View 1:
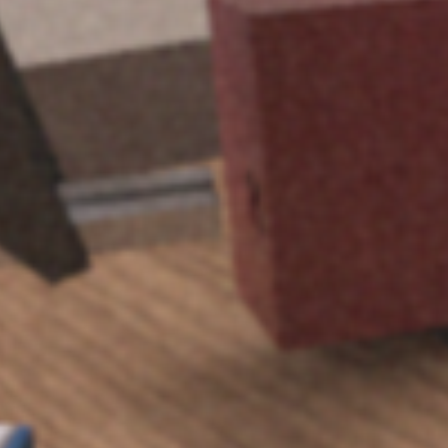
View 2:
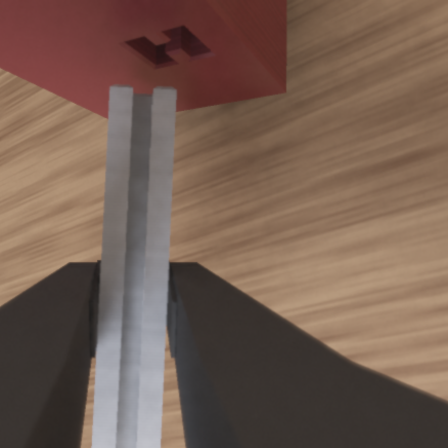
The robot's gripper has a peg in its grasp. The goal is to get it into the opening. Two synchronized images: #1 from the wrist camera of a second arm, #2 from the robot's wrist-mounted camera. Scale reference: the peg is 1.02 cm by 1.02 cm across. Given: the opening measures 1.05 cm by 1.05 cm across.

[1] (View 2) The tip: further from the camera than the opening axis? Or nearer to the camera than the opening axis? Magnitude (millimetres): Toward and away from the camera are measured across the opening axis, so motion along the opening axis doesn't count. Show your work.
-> View 2: tip at (142, 95), opening at (168, 49)
View 1: tip at (217, 202), opening at (254, 203)
Let g be the gap along the axis, d the offset away from view 2's camera, and s the offset to the right in view 2
s ≈ -3.9 mm
In view 2 it looks 6.9 mm out along the axis: 0.91 g + 0.42 d + 0.01 s = 6.9
In view 1 it looks -1.2 mm across the axis (down is positive): 0.7 d + 0.71 s = -1.2
Solving: g = 6.6 mm, d = 2.2 mm
Answer: Further, 2.2 mm
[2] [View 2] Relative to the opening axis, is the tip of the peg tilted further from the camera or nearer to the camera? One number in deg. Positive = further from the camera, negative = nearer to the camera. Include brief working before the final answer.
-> If it were straight, the peg would be seen about 70° from end-on
It's seen about 71° from end-on
Its rear end leans 71 - 70 = 1° further from the camera, so its tip points nearer to the camera
Answer: -1
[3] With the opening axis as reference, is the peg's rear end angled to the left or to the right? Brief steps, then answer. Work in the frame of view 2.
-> Tip at (142, 95)
50 mm back along its center line: (127, 406)
If it were straight, that would be at (136, 408)
The difference has a component of 9.2 px to the left
At about 6.3 px/mm, that's 9.2 / 6.3 = 1.5 mm
Its rear end leans asin(1.5 / 50) = 2° that way, so its tip points to the right
Answer: Left
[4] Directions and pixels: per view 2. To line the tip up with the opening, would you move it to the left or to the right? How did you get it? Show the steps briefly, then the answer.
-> Tip at (142, 95), opening at (168, 49)
Gap along the axis ≈ 6.6 mm
Pushed straight in, it lands at (143, 55)
Its miss has a component of 24.4 px to the left
Scale that way ≈ 6.19 px/mm
Offset = 24.4 / 6.19 = 3.9 mm
Answer: Right
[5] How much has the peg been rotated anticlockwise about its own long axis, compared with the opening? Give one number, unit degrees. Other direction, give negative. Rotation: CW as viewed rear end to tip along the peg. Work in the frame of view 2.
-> -32
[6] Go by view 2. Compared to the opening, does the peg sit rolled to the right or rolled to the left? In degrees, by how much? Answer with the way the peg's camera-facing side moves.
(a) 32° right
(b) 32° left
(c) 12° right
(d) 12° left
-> a
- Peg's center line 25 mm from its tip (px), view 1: (91, 218)
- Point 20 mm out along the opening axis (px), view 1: (154, 216)
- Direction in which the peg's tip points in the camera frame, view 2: [0.05, -1.00, 0.04]
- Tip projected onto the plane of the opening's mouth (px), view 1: (249, 197)
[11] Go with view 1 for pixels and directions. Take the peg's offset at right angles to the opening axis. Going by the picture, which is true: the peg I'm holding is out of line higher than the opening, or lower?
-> higher
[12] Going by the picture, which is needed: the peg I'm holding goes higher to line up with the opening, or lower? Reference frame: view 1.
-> lower
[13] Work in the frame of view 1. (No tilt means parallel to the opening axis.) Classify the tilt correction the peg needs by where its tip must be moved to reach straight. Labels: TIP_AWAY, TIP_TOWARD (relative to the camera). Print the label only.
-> TIP_AWAY
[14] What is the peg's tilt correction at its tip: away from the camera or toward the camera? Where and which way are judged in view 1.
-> The tip needs 2° away from the camera.
